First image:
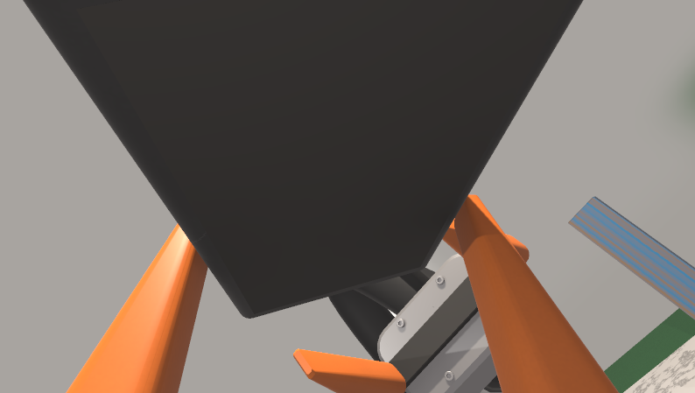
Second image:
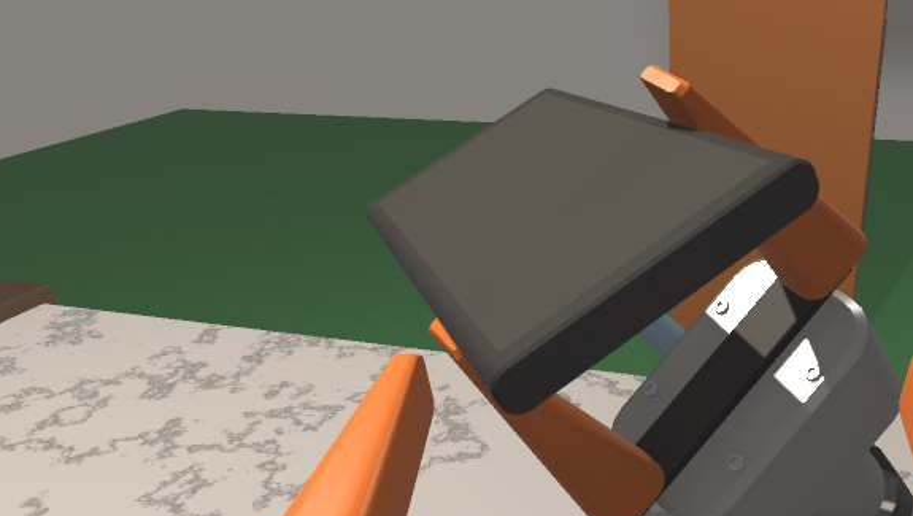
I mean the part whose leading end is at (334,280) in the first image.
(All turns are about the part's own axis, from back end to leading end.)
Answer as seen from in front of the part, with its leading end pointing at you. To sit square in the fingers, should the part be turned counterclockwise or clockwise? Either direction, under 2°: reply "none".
Counterclockwise
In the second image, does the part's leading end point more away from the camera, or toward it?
Toward
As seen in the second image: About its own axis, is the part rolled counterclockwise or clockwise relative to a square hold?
Clockwise
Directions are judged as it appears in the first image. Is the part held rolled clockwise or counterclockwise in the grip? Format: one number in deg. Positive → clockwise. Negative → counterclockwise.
-16
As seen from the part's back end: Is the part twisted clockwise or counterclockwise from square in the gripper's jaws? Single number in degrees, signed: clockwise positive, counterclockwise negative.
-16
